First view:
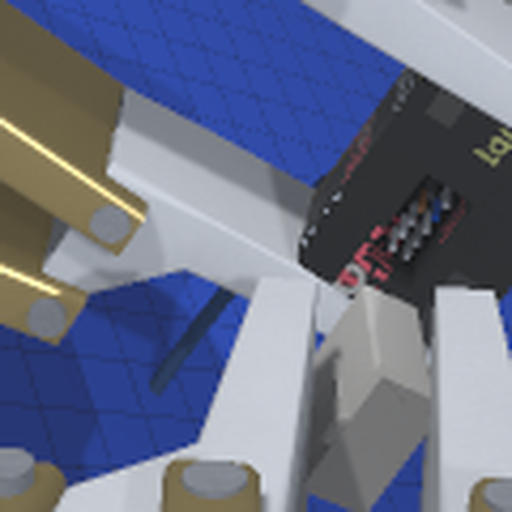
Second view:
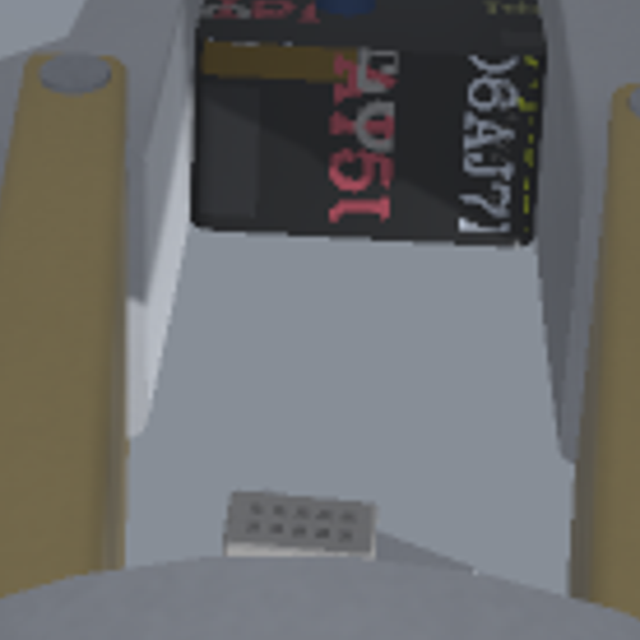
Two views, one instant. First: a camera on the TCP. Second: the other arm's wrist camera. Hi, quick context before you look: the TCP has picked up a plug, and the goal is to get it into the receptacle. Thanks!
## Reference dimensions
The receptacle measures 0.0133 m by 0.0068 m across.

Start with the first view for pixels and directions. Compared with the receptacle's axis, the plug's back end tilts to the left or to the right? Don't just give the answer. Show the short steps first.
Leading end at [357, 343]
10 mm back along its center line: [366, 402]
If it were straight, that would be at [349, 392]
The difference has a component of 18.7 px to the right
At about 10.53 px/mm, that's 18.7 / 10.53 = 1.8 mm
Its back end leans asin(1.8 / 10) = 10° that way, so its leading end points to the left
Final answer: right
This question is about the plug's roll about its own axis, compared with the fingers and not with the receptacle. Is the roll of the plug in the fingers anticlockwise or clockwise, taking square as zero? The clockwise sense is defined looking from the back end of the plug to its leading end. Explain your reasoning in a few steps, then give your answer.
Across its leading end, its midline runs from [329, 330] to [385, 356]
Square in the fingers, that would run from [325, 343] to [389, 343]
So it's rolled about 29° clockwise
Final answer: clockwise
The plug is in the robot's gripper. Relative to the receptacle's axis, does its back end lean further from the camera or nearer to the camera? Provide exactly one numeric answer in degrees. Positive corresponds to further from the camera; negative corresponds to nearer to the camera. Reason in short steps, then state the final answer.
Leading end at [357, 343]
10 mm back along its center line: [366, 402]
If it were straight, that would be at [349, 392]
The difference has a component of 8.7 px further from the camera
At about 9.18 px/mm, that's 8.7 / 9.18 = 0.9 mm
Its back end leans asin(0.9 / 10) = 5° that way, so its leading end points nearer to the camera
Final answer: 5
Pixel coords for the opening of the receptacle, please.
[418, 232]
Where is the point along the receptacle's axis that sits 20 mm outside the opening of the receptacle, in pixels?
[408, 309]
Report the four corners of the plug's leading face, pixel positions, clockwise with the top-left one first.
[363, 281], [419, 308], [351, 402], [296, 377]
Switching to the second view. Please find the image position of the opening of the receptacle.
[337, 184]
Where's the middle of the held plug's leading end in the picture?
[301, 521]
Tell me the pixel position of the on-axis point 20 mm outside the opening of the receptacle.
[328, 396]
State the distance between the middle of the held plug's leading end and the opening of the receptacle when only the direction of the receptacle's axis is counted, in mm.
29.7 mm
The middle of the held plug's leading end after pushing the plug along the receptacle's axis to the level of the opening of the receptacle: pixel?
[314, 204]
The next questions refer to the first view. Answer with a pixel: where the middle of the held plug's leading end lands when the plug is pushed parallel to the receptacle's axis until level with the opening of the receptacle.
[378, 224]
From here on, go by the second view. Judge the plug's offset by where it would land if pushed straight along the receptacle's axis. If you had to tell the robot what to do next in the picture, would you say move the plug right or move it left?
I'd say move it right.
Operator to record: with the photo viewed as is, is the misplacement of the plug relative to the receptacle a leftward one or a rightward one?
Leftward
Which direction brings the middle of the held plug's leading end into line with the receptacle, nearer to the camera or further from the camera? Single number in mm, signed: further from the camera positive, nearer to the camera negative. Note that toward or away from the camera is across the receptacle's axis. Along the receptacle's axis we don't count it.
4.3
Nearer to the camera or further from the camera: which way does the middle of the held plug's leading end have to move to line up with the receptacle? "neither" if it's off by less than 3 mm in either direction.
further
